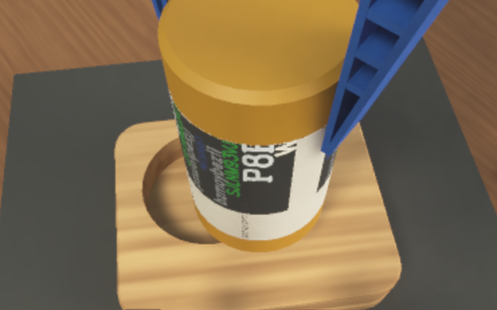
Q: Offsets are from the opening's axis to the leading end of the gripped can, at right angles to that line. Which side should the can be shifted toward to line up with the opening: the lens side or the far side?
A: the far side
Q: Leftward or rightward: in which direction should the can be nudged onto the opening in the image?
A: Leftward
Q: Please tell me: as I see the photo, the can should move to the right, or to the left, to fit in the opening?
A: To the left
